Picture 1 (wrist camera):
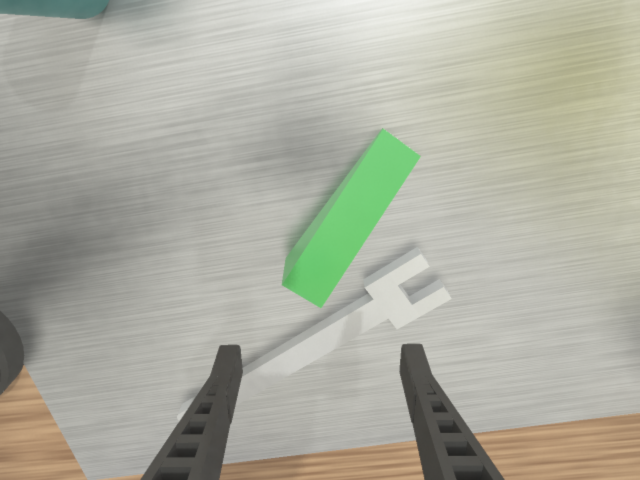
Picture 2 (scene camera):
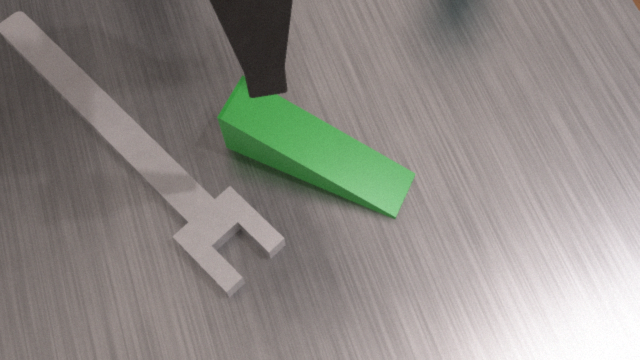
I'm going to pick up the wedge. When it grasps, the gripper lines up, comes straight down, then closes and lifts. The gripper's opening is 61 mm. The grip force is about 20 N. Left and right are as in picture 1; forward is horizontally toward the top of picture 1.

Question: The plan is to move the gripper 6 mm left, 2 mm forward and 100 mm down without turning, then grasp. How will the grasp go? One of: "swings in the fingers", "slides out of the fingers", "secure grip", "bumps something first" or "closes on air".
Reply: secure grip
